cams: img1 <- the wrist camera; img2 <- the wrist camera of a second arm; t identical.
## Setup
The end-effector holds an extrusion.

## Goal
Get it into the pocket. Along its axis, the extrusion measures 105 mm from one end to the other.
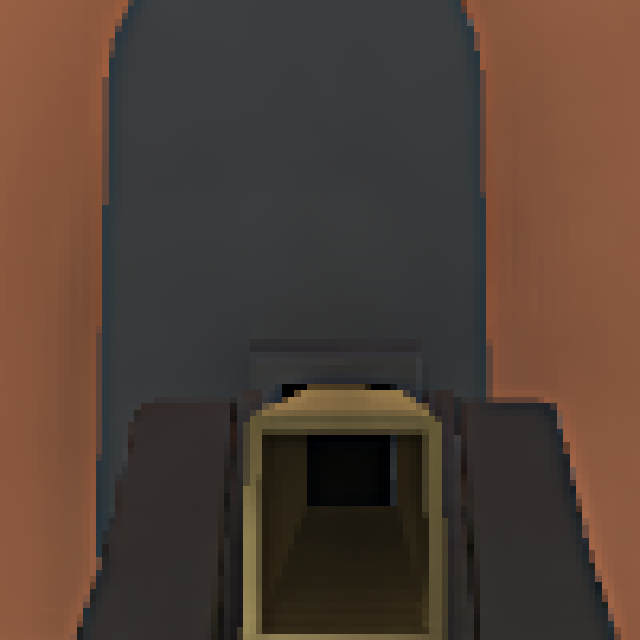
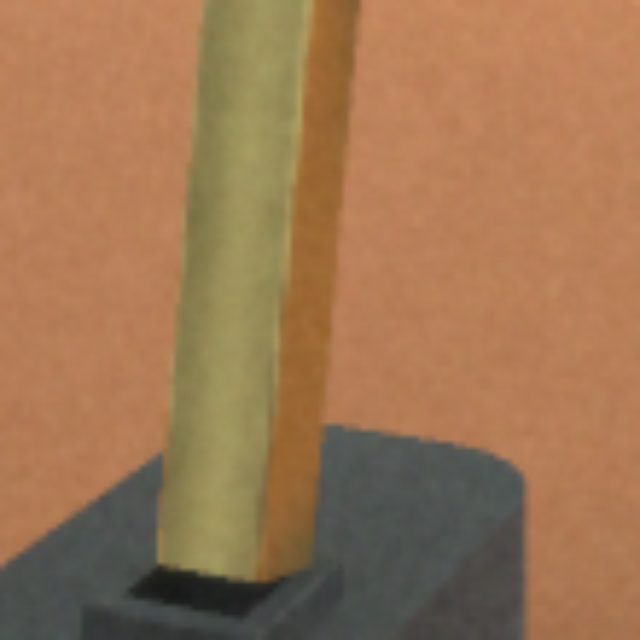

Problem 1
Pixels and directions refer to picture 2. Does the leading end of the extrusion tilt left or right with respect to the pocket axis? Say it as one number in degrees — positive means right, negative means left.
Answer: -6.9
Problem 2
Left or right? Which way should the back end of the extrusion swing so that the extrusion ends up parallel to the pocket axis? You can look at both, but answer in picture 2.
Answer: left
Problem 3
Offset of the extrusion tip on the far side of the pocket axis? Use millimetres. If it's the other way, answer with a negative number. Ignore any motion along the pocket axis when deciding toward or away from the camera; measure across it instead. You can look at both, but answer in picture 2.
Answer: -0.3
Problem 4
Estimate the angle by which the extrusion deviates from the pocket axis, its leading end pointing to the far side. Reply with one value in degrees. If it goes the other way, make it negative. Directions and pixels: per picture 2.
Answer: -13.4
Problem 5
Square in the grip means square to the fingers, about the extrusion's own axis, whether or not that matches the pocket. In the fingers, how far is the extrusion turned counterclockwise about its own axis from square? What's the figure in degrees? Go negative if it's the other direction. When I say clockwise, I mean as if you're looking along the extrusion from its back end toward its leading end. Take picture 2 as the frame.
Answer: 0.0
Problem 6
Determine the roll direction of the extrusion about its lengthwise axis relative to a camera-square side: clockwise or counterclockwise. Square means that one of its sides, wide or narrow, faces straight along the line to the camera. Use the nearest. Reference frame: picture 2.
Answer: clockwise
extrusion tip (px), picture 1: (352,450)
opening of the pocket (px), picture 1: (334,452)
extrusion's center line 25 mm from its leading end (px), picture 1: (351,462)
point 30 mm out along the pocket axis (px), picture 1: (332,580)
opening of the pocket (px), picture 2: (213,579)
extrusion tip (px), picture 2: (234,564)
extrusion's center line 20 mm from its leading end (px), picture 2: (253,326)
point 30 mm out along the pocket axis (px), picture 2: (198,235)
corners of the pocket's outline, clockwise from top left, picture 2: (121,595), (186,542), (304,564), (242,619)
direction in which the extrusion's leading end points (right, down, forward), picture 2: [-0.09, 0.99, 0.14]
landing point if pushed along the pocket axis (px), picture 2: (234,580)
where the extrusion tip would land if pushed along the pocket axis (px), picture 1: (352,445)
